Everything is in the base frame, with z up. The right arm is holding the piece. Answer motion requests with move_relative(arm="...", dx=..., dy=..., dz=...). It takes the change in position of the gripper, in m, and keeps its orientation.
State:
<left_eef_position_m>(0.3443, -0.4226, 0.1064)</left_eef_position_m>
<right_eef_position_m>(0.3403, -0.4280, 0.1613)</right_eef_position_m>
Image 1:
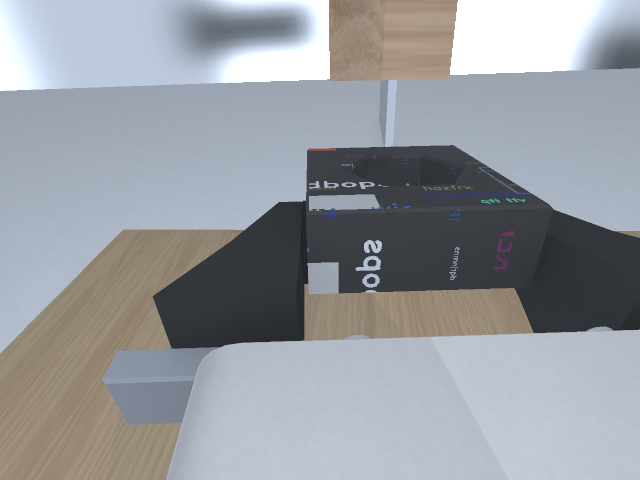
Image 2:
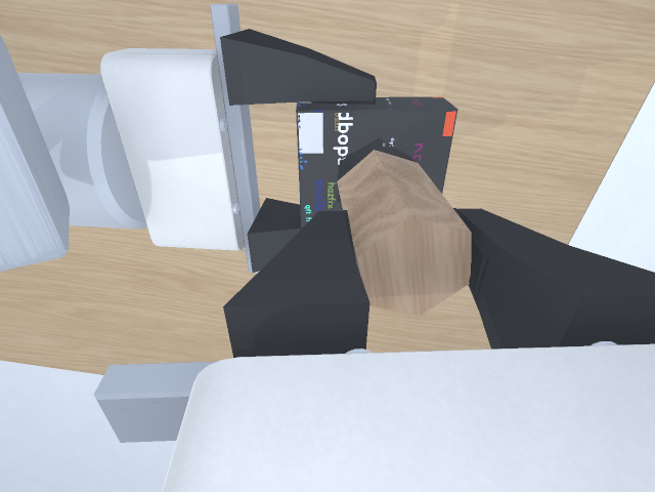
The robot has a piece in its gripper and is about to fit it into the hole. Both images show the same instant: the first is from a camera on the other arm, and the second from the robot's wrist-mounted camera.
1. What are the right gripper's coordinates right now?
(0.3403, -0.4280, 0.1613)
